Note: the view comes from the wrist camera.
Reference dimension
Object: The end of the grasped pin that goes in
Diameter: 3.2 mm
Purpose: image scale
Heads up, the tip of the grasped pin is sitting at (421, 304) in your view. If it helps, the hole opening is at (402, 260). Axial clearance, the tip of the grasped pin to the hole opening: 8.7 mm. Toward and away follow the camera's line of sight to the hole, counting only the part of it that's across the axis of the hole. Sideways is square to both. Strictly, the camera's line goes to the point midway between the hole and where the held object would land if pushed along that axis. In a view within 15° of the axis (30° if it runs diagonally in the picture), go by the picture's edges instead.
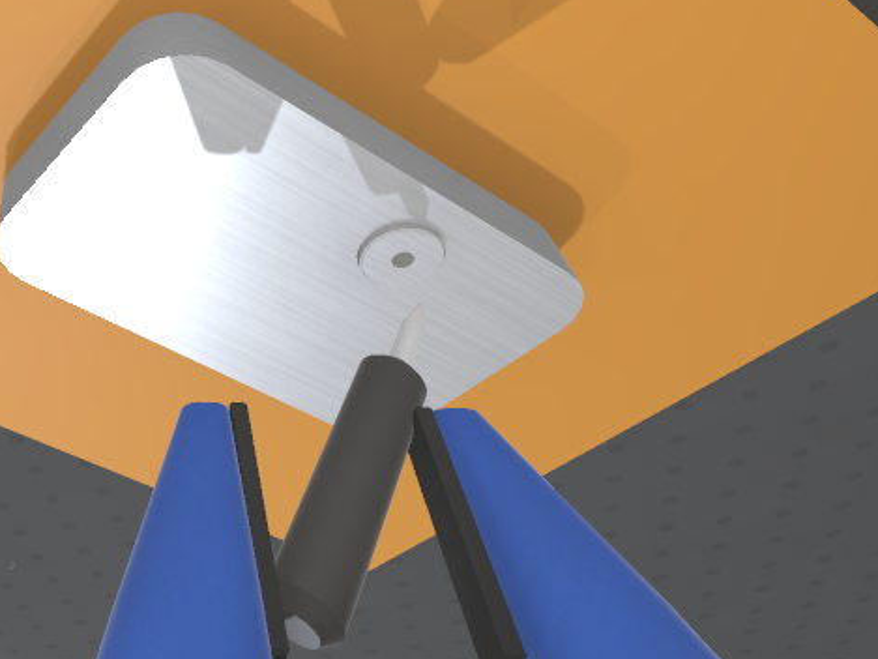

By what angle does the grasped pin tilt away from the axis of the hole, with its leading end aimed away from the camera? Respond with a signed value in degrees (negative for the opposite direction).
16
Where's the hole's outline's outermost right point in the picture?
(414, 256)
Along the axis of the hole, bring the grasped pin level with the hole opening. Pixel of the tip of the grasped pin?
(403, 262)
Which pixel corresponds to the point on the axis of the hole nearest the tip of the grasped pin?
(420, 302)
